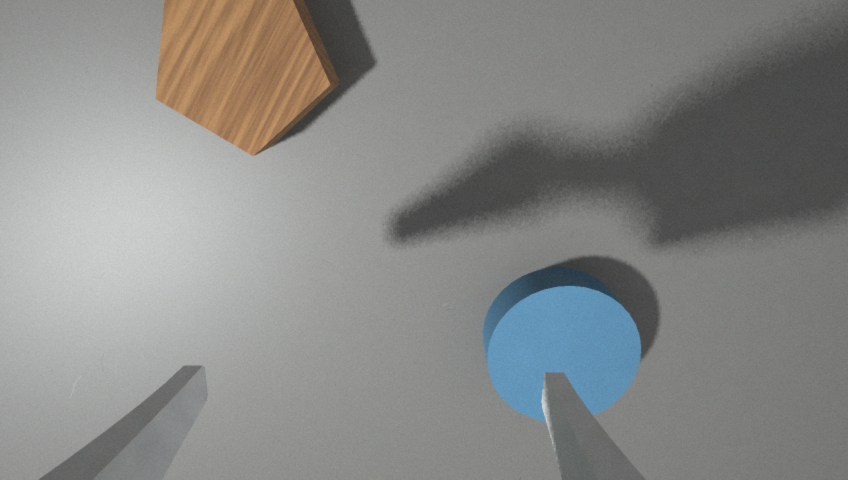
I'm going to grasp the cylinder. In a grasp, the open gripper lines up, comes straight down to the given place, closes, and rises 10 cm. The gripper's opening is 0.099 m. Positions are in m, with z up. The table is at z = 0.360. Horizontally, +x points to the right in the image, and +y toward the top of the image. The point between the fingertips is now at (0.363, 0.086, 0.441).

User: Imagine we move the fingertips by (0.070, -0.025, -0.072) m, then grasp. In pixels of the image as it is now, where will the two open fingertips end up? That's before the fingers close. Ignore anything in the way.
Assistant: (440, 341) and (670, 345)

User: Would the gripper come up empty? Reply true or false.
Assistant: false
